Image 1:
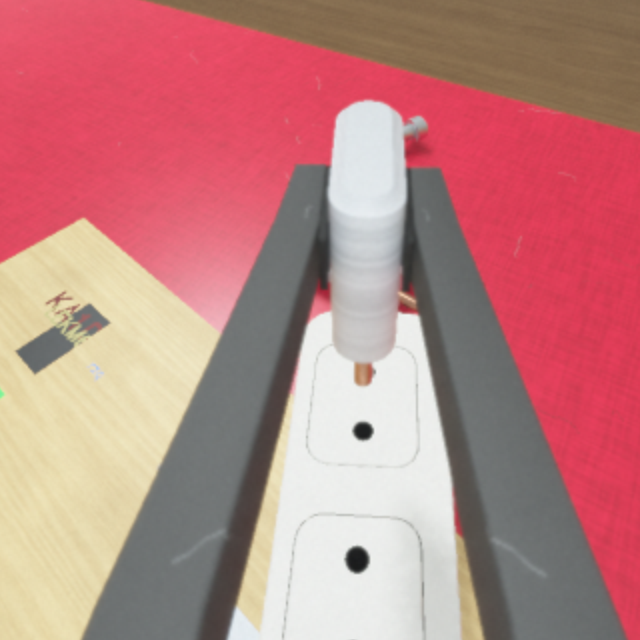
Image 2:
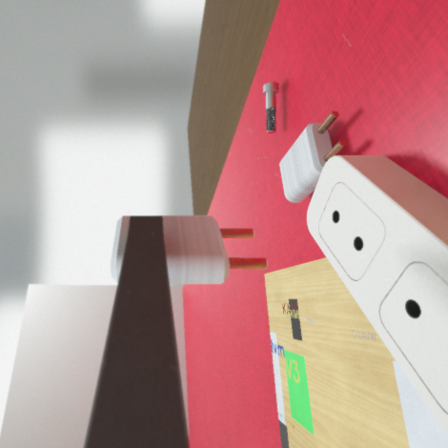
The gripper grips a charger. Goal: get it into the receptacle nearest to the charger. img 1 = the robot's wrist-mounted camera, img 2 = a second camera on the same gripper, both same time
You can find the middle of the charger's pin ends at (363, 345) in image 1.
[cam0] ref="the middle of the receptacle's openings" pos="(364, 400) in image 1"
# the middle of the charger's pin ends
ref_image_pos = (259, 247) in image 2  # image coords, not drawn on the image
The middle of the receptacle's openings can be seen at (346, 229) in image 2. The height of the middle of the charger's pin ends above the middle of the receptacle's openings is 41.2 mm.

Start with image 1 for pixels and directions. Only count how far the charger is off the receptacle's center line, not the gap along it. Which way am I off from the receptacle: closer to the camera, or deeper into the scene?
Closer to the camera.
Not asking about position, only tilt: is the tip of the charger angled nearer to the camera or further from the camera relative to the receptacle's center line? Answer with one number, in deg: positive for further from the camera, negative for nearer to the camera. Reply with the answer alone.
0
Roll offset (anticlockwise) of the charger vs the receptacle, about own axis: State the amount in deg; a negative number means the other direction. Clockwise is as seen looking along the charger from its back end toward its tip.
1
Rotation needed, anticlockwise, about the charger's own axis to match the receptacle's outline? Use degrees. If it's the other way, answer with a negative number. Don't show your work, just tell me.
-1
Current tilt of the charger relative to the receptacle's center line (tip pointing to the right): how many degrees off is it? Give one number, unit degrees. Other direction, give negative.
0
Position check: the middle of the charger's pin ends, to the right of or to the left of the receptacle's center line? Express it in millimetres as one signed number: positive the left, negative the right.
0.6
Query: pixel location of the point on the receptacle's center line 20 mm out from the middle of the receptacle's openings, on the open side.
(365, 358)
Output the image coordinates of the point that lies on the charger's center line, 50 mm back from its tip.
(367, 185)
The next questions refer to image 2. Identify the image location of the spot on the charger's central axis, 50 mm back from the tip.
(138, 246)
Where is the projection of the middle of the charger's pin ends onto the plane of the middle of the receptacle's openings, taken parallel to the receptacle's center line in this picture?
(360, 247)
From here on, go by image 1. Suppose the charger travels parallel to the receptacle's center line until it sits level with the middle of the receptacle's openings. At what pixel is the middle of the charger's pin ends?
(361, 438)
